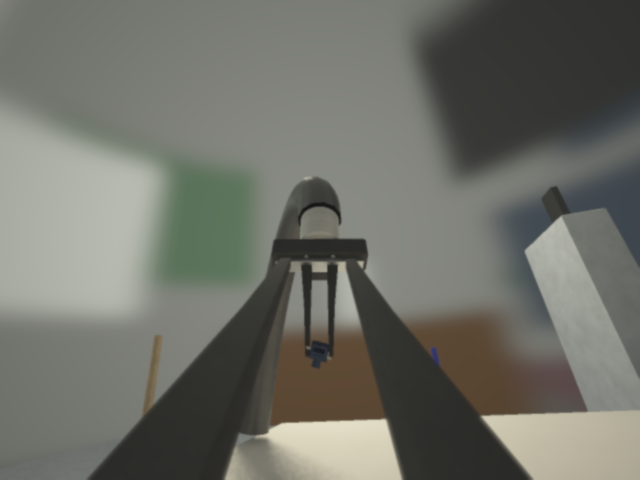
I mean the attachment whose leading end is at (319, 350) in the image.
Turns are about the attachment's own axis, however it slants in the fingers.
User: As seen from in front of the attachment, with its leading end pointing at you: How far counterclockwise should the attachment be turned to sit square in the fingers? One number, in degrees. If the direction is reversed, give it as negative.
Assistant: 14

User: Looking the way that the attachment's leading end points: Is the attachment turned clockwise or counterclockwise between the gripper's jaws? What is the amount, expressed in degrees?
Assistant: 14 deg counterclockwise
